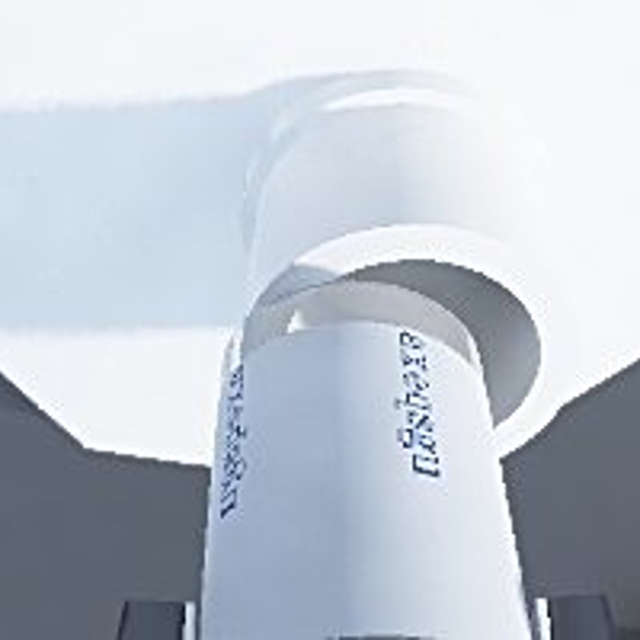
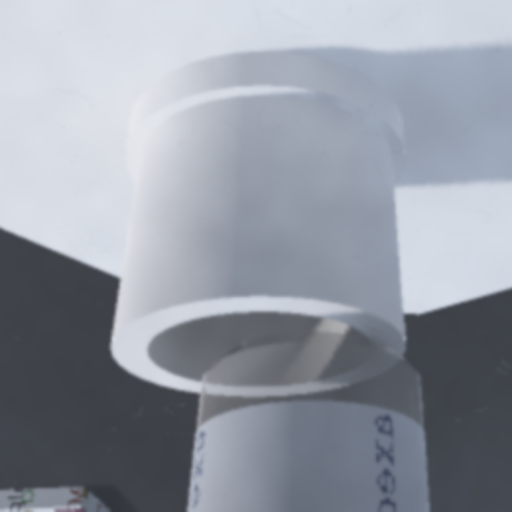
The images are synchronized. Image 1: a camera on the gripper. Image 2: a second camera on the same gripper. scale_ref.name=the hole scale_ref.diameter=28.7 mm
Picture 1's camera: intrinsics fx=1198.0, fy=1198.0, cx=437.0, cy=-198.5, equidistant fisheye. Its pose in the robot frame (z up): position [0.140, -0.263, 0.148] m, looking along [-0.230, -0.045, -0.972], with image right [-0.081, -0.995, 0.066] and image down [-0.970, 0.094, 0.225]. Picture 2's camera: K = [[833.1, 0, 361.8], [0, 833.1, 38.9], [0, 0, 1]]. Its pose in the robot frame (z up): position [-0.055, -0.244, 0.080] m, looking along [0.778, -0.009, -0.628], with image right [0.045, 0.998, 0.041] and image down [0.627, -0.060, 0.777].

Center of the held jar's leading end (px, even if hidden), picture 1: [350, 366]
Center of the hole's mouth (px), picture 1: [411, 362]
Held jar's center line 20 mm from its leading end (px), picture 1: [357, 502]
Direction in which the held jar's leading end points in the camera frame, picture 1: [-0.09, -0.27, 0.96]
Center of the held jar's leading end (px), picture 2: [312, 368]
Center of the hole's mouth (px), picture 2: [261, 353]
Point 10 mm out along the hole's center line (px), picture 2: [258, 436]
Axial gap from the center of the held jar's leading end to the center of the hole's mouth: 1.7 mm
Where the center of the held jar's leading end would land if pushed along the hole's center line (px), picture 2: [312, 354]
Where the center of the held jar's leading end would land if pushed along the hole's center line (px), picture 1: [350, 356]
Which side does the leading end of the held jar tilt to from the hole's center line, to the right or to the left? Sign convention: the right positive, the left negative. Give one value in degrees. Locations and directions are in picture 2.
1.4
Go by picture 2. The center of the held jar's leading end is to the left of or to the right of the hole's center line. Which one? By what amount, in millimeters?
6.6 mm right
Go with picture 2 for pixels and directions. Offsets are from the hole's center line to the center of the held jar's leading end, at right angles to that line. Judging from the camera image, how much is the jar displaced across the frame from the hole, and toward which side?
6.6 mm toward the right
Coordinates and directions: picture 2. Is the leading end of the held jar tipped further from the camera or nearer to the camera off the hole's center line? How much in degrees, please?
2.4° further
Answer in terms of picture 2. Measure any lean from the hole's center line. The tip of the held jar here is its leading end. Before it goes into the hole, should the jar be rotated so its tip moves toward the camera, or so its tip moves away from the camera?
It should be rotated so its tip moves toward the camera.
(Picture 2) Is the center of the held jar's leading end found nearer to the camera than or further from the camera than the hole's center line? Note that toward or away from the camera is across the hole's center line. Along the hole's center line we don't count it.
Further
